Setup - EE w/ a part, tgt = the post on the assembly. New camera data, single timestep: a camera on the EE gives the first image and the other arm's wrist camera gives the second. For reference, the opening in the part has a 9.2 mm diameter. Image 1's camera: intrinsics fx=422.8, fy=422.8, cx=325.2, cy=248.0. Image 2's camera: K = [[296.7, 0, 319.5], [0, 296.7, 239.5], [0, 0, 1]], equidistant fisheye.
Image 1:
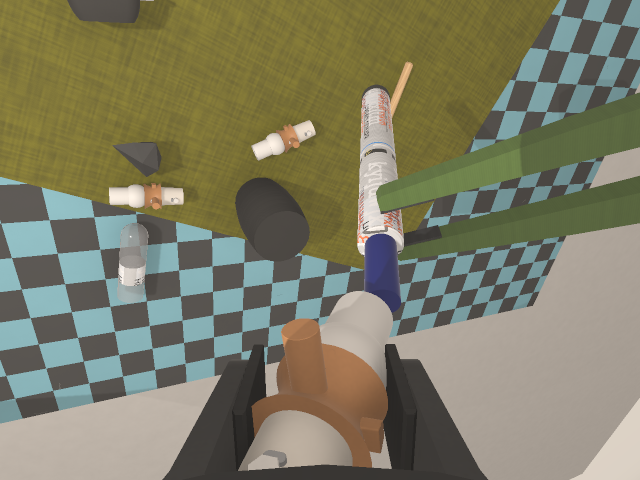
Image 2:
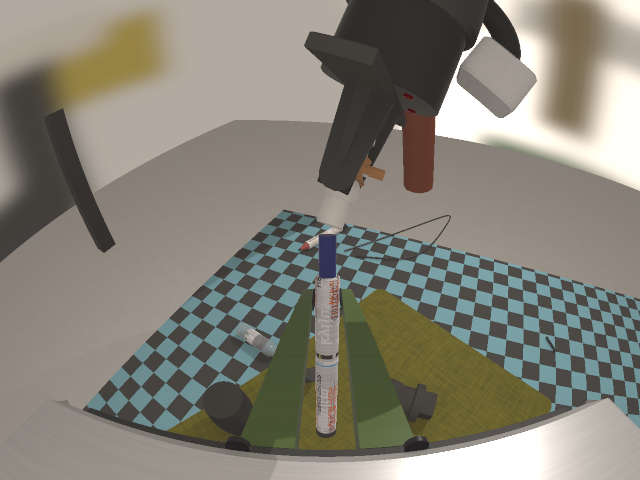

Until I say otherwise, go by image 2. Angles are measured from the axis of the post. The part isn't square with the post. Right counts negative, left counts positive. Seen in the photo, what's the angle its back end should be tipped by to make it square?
18°
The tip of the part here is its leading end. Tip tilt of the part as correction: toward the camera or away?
As correction, the tip should be tilted 9° away from the camera.
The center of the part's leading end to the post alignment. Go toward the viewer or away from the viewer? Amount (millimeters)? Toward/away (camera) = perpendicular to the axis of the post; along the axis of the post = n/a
Toward, 4 mm
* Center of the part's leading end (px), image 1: x=363, y=316
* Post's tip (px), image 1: x=382, y=302
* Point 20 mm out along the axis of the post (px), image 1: x=384, y=376
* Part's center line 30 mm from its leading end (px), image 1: x=321, y=411
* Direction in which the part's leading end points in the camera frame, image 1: [0.32, -0.40, 0.86]
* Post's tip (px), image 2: x=327, y=235
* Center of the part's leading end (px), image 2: x=329, y=225
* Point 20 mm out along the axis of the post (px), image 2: x=327, y=194
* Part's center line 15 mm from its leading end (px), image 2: x=338, y=197
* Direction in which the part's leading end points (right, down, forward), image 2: [-0.32, 0.95, 0.01]
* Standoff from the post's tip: 4 mm
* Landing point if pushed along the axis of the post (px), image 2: x=329, y=233
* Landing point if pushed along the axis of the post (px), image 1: x=363, y=302
